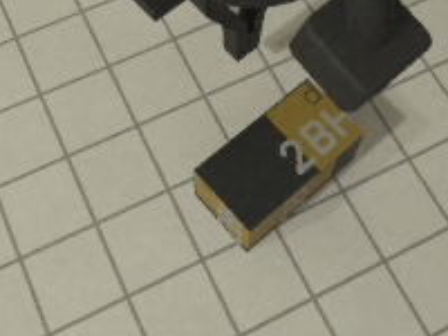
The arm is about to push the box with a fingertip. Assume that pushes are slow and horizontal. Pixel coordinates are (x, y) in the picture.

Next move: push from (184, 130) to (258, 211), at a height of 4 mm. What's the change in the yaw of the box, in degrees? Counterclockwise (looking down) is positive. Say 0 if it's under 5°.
38
